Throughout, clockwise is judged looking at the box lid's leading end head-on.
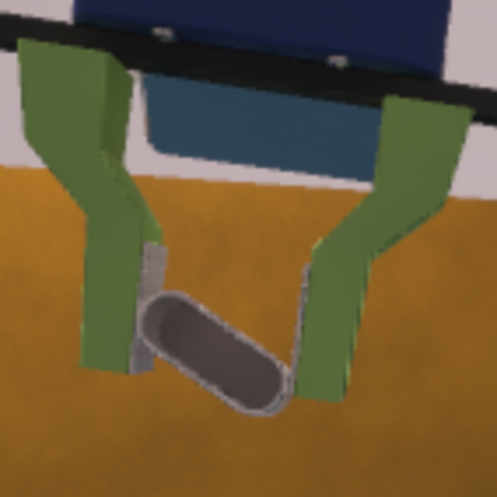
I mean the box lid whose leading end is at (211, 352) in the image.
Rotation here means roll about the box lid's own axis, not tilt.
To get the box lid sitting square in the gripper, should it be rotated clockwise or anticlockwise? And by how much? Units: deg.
Anticlockwise, 27.0°

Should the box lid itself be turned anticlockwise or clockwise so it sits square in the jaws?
Anticlockwise
